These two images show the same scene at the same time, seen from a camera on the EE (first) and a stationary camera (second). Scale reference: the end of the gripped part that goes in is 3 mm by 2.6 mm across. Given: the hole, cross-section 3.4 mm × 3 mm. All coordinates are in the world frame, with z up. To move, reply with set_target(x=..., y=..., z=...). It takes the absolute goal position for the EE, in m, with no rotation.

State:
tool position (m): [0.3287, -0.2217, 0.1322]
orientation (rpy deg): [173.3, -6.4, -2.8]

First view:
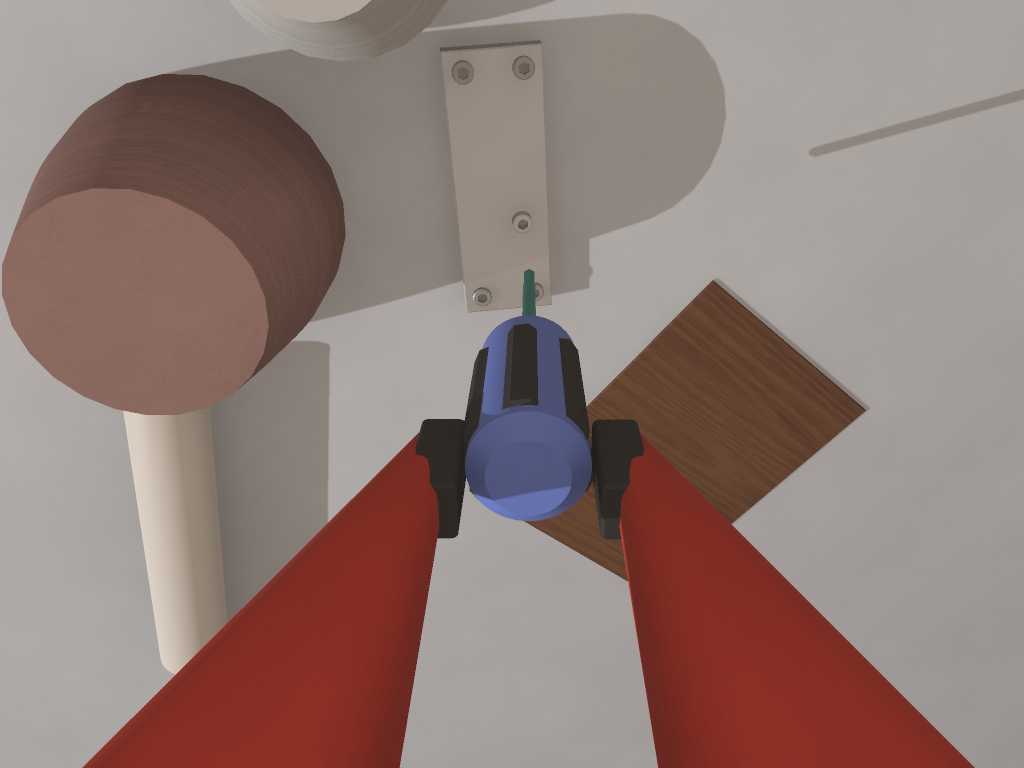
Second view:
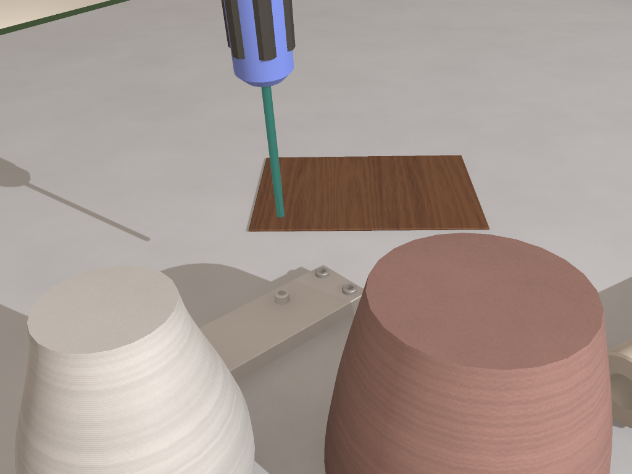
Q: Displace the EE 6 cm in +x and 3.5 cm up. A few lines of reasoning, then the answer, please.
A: Now at [0.3287, -0.2217, 0.1322]
Move by [0.0600, 0.0000, 0.0350]
x: 0.3287 + 0.0600 = 0.3887
y: -0.2217 + 0.0000 = -0.2217
z: 0.1322 + 0.0350 = 0.1672
Answer: set_target(x=0.3887, y=-0.2217, z=0.1672)
